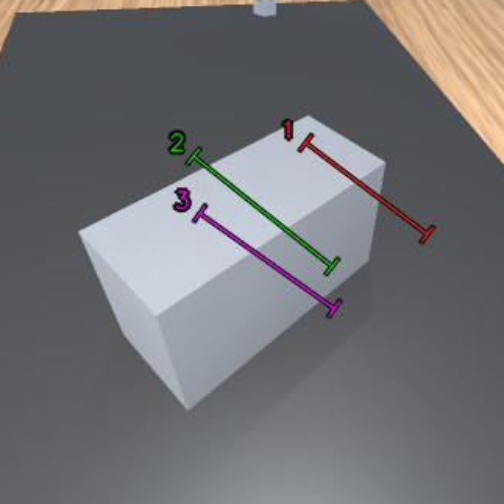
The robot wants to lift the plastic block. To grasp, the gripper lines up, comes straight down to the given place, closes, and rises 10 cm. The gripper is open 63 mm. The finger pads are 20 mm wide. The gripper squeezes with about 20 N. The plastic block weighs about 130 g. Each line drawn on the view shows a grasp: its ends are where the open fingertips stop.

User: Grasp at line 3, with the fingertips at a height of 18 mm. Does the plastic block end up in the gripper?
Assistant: Yes.
